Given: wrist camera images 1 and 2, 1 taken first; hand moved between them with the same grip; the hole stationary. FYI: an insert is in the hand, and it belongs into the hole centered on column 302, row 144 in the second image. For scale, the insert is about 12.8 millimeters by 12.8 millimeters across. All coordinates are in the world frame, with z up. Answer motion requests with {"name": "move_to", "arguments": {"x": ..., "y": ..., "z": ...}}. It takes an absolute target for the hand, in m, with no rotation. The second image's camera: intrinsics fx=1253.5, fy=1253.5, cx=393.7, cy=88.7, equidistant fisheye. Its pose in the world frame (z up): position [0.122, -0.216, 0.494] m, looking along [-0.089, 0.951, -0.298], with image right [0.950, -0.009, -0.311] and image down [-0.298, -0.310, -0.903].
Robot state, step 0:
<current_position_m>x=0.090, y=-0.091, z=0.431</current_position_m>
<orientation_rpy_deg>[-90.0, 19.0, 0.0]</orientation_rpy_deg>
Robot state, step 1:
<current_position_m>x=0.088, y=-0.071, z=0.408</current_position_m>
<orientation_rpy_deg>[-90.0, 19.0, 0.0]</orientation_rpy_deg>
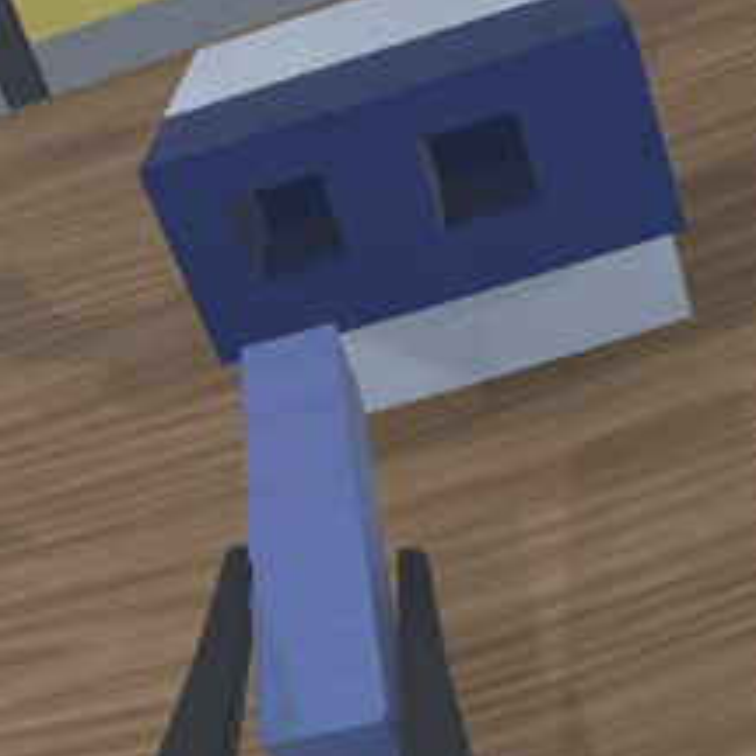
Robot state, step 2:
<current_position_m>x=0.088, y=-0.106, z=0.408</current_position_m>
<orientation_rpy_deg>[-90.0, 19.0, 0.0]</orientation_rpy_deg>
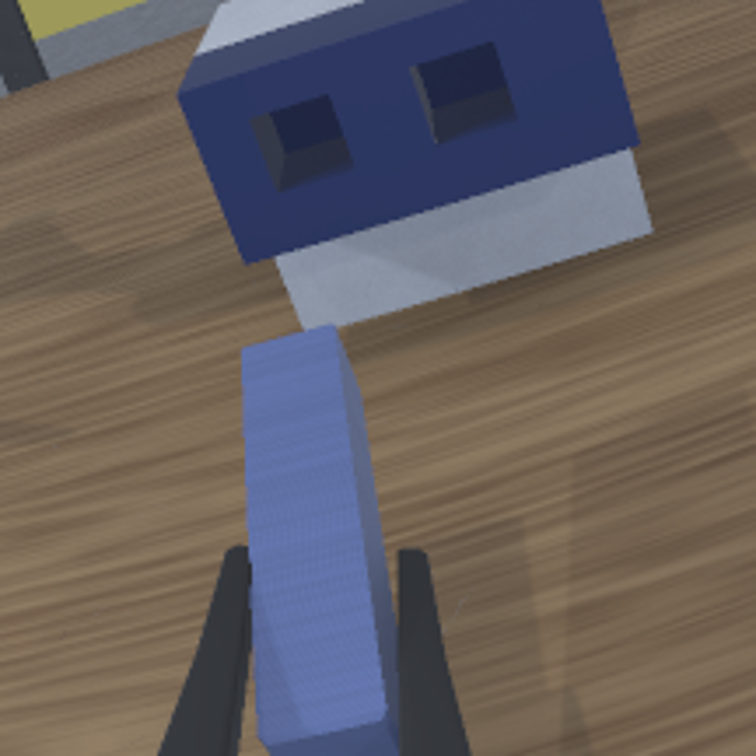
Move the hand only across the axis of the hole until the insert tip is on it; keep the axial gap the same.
{"name": "move_to", "arguments": {"x": 0.089, "y": -0.106, "z": 0.419}}

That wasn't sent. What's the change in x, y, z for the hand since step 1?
x=0.000, y=-0.035, z=0.000

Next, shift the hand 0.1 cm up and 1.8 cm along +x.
{"name": "move_to", "arguments": {"x": 0.106, "y": -0.106, "z": 0.409}}
